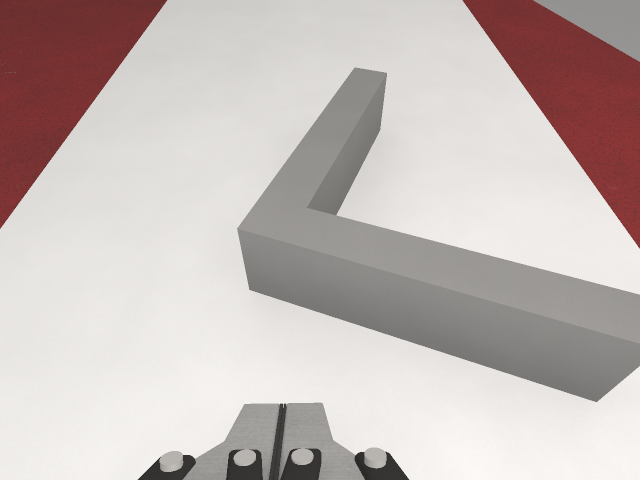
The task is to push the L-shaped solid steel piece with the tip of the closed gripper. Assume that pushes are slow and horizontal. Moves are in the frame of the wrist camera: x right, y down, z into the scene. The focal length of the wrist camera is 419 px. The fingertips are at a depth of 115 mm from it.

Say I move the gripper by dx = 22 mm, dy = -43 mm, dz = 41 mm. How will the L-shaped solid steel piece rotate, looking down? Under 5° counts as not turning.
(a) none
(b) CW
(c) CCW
a

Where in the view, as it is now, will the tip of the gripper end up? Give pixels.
[352, 269]

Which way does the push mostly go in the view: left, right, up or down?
up

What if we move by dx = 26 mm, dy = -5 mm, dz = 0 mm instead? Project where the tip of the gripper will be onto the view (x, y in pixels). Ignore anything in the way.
[379, 422]

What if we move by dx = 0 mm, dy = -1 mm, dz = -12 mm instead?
[279, 458]

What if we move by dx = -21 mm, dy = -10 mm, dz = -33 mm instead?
[159, 470]

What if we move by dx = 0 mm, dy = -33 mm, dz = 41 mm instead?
[293, 297]

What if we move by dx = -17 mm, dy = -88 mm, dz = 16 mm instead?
[232, 133]
